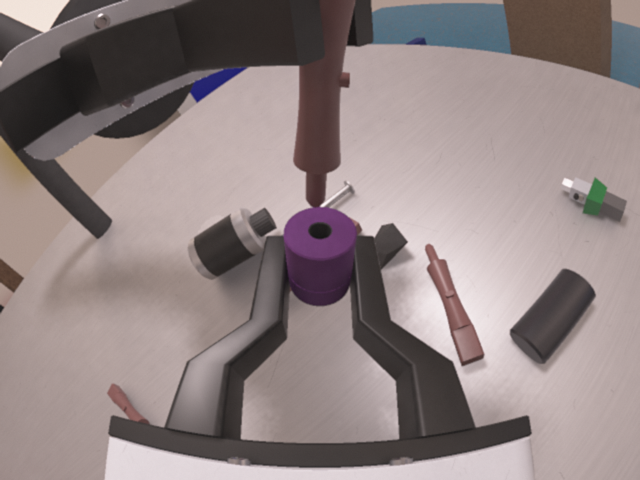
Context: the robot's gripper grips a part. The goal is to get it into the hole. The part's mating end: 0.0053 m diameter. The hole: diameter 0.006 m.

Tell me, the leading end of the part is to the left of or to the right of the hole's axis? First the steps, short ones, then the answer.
Tip at (315, 203), hole at (320, 230)
Gap along the axis ≈ 5.8 mm
Pushed straight in, it lands at (315, 219)
Its miss has a component of 4.7 px to the left
Scale that way ≈ 3.64 px/mm
Offset = 4.7 / 3.64 = 1.3 mm
Answer: left
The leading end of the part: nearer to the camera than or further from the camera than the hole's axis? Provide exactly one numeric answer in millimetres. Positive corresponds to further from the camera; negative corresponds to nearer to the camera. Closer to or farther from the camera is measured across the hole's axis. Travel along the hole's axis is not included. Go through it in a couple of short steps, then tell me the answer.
Tip at (315, 203), hole at (320, 230)
Gap along the axis ≈ 5.8 mm
Pushed straight in, it lands at (315, 219)
Its miss has a component of 11.4 px further from the camera
Scale that way ≈ 2.59 px/mm
Offset = 11.4 / 2.59 = 4.4 mm
Answer: 4.4
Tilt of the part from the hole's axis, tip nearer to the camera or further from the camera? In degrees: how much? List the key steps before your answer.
If it were straight, the part would be seen about 49° from end-on
It's seen about 47° from end-on
Its rear end leans 49 - 47 = 2° nearer to the camera, so its tip points further from the camera
Answer: 2° further
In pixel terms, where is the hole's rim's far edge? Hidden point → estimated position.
(320, 222)
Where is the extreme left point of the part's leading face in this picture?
(309, 203)
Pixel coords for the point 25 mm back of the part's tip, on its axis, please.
(318, 119)
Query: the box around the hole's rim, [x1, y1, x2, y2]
[309, 222, 331, 238]
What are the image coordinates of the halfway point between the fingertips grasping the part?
(338, 12)
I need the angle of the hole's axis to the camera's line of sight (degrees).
44
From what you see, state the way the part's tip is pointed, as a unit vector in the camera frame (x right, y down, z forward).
[-0.04, 0.65, 0.76]
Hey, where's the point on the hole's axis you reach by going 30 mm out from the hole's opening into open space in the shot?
(320, 130)
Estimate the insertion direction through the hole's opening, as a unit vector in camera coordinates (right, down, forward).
[0.00, 0.67, 0.74]
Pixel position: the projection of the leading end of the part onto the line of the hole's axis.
(320, 214)
